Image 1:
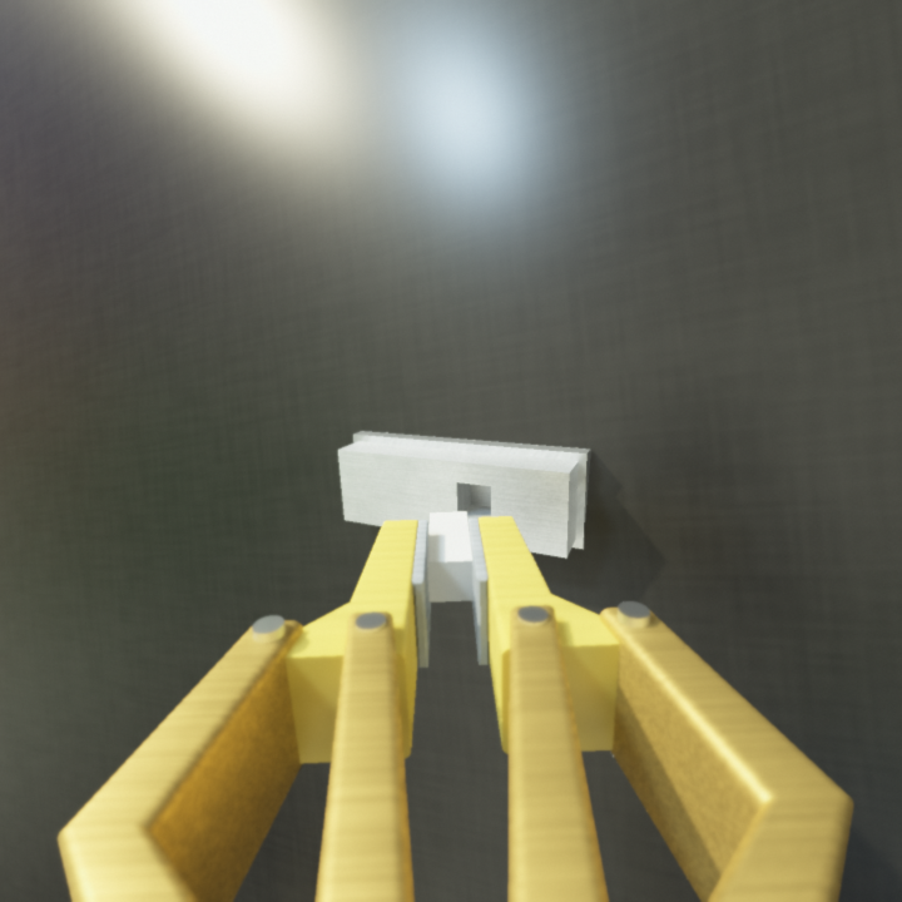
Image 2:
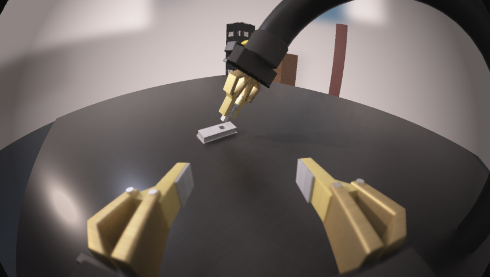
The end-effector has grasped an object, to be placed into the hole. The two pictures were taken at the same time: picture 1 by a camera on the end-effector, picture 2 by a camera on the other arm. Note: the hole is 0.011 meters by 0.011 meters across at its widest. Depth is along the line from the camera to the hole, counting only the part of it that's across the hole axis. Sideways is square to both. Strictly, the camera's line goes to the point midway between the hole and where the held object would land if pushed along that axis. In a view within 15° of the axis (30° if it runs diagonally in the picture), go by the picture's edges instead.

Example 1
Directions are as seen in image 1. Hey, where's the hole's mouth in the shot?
(473, 501)
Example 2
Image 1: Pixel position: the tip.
(448, 528)
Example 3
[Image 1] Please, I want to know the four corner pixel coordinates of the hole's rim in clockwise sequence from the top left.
(456, 482), (490, 486), (491, 521), (457, 516)
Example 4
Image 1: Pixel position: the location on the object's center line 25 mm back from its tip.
(450, 576)
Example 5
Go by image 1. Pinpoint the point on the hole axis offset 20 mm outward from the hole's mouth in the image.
(444, 527)
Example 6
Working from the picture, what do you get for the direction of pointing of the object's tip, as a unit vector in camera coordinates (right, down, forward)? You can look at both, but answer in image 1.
[-0.02, -0.27, 0.96]
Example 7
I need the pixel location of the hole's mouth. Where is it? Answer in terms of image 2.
(222, 127)
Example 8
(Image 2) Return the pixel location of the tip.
(223, 120)
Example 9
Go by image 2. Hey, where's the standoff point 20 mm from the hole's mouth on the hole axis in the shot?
(223, 119)
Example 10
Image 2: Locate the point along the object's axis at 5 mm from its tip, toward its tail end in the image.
(224, 118)
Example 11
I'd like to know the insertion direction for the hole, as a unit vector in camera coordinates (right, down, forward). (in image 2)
[-0.18, 0.77, 0.61]
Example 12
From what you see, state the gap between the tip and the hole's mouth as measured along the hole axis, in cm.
1.74 cm
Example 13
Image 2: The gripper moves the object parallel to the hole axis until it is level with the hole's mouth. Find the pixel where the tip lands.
(222, 127)
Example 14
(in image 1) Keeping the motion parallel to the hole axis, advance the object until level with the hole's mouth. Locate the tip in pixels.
(473, 506)
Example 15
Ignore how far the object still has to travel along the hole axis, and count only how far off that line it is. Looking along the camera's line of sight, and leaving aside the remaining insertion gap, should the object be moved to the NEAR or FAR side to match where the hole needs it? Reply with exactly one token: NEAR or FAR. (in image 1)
NEAR
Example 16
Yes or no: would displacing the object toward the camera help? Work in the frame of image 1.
Yes
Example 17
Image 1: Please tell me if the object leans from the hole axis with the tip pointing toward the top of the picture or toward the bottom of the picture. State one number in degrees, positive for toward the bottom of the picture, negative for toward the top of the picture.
-18.3
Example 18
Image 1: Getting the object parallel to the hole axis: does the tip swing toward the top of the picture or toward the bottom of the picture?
Down
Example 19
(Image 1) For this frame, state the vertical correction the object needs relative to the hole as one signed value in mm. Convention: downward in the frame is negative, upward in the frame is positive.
+1.0 mm
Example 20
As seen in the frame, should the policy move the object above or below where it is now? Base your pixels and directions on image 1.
Above
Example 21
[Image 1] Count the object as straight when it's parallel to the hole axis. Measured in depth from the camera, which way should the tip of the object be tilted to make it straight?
Toward the camera
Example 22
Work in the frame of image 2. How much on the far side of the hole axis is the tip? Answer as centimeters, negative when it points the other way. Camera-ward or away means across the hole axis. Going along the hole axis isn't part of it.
-0.12
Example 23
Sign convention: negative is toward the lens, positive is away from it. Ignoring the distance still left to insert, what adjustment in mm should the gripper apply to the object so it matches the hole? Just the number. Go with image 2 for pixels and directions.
1.2
